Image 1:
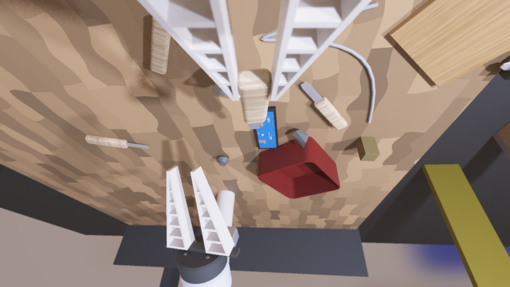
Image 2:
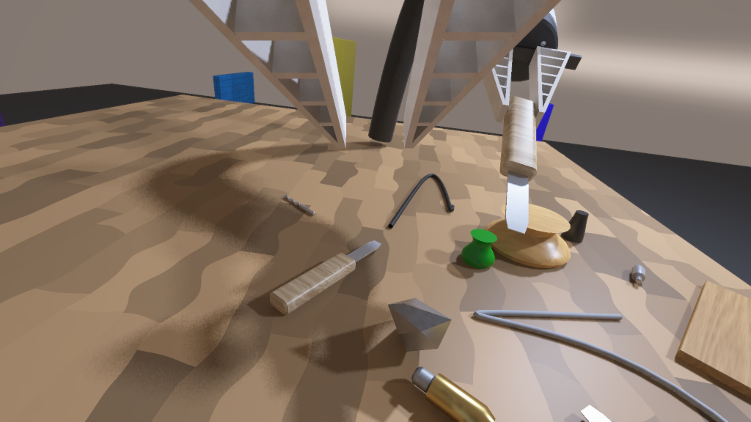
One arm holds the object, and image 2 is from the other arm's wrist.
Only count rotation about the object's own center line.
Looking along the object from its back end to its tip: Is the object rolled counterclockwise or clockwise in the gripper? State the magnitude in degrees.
6.1 degrees counterclockwise
